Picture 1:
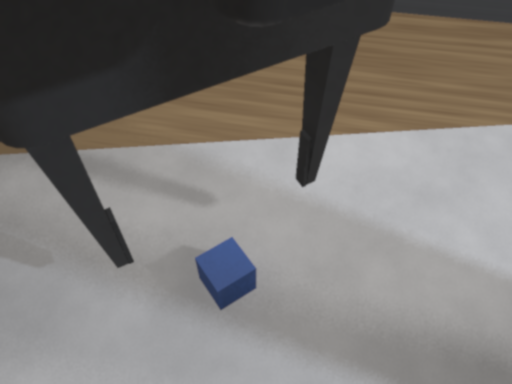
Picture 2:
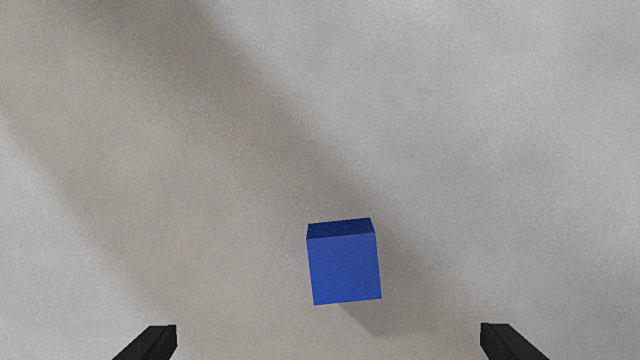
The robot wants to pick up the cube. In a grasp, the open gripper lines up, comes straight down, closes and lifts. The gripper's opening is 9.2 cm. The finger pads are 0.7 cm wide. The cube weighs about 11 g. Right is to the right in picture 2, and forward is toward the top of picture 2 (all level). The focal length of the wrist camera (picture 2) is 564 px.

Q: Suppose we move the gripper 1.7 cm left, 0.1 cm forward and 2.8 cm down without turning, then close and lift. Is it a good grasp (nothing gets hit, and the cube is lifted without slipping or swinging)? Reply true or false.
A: false
